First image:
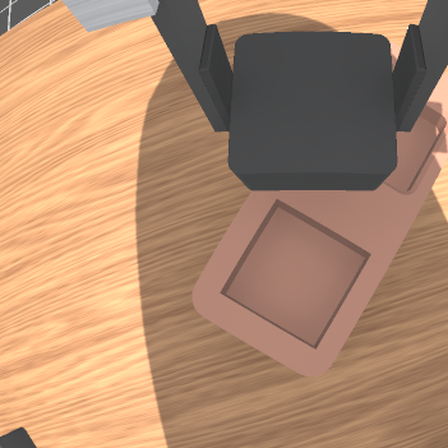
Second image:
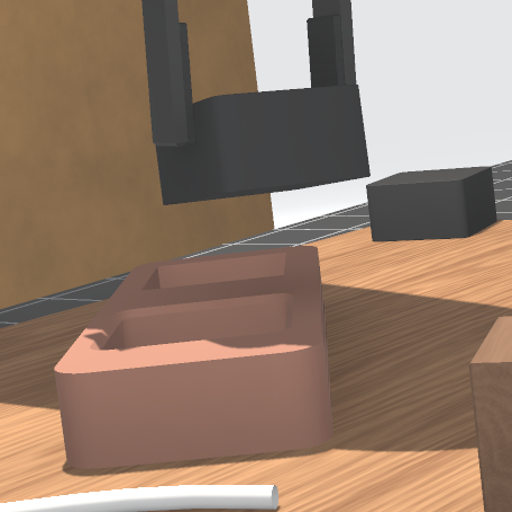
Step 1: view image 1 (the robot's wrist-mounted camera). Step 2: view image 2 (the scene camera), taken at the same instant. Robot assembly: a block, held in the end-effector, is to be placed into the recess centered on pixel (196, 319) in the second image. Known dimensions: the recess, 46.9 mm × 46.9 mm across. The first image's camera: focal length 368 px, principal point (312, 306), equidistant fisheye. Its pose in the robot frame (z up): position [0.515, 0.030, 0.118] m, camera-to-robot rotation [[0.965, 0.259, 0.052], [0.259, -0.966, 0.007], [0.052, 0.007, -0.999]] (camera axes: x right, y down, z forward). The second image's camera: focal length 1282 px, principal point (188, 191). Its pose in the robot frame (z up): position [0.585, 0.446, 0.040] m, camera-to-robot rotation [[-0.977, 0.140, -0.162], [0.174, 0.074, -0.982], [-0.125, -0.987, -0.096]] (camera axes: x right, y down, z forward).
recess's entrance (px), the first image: (386, 125)
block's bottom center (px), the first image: (312, 126)
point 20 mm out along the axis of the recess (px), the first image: (397, 103)
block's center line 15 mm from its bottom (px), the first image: (312, 109)
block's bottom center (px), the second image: (264, 191)
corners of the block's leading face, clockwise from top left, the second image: (158, 206), (227, 192), (376, 175), (295, 190)
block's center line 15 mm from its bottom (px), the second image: (257, 139)
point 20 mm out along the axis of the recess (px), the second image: (187, 245)
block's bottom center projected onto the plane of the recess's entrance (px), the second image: (275, 289)
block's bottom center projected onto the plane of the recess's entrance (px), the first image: (309, 157)
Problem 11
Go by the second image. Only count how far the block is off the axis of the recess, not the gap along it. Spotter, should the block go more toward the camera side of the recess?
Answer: Yes
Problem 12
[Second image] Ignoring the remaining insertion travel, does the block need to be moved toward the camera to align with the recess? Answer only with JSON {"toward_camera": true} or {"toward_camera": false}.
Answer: {"toward_camera": true}
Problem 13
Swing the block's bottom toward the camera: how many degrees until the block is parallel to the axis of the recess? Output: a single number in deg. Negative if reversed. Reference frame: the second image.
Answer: -7.5
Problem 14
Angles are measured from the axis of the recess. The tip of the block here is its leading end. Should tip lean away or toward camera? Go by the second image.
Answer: away
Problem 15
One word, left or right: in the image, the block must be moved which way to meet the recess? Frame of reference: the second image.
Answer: left
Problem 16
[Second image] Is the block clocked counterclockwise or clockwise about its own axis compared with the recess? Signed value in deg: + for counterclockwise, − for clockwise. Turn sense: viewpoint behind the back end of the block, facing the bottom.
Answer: +30.6
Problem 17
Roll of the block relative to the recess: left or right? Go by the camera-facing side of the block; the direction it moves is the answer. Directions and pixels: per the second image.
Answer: right
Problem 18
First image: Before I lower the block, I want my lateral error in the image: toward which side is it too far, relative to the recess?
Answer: The left.
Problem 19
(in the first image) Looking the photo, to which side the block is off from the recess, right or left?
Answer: Left
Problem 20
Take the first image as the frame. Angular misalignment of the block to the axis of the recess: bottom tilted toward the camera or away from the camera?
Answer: away
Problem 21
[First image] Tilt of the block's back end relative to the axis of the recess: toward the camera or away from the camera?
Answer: toward
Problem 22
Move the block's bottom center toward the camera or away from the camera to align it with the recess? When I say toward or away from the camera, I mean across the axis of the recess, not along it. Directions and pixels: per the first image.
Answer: away
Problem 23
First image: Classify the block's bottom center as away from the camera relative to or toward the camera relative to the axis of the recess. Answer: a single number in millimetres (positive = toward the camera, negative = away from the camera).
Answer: +27.2
